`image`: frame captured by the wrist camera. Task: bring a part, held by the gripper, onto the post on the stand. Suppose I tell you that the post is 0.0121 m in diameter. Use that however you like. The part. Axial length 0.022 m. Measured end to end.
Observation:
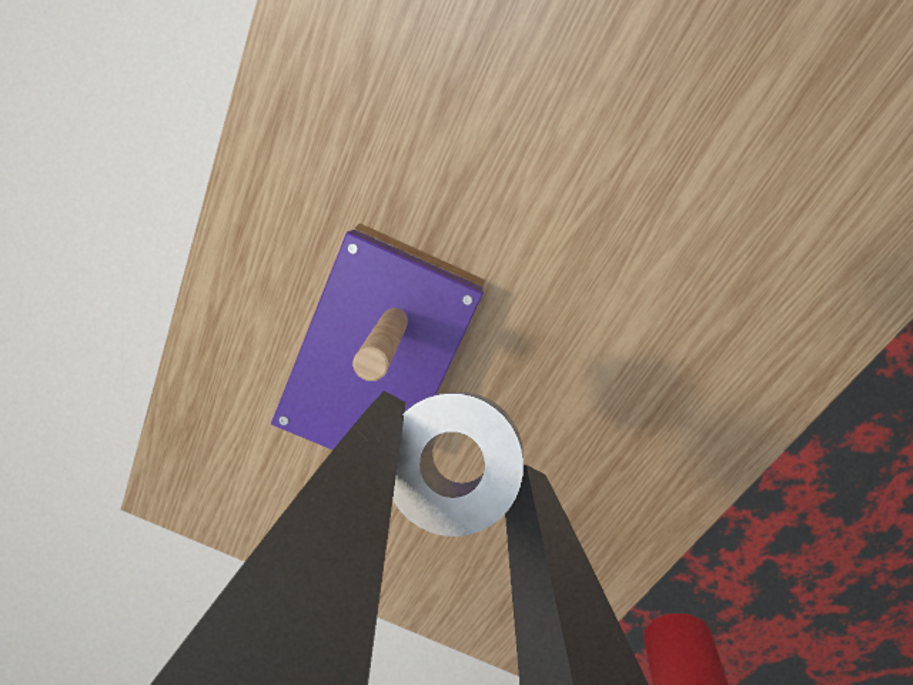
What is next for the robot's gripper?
Swing the part's back end 10° right and 16° away from the camera, pivoting on its leading end. Shift the part 34.3 mm left and 9.6 mm toward the camera. Then guide it straight on.
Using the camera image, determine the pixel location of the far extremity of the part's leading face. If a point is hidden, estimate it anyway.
(443, 513)
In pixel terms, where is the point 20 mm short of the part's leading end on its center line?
(452, 463)
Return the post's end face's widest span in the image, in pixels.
31 px
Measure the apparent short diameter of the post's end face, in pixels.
29 px
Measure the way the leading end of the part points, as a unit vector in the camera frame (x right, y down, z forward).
[0.12, 0.07, 0.99]
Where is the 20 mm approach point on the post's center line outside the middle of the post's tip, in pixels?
(360, 383)
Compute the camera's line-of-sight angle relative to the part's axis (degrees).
9°
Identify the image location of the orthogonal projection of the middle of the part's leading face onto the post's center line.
(353, 396)
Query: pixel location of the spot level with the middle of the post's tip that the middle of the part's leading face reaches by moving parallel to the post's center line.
(461, 414)
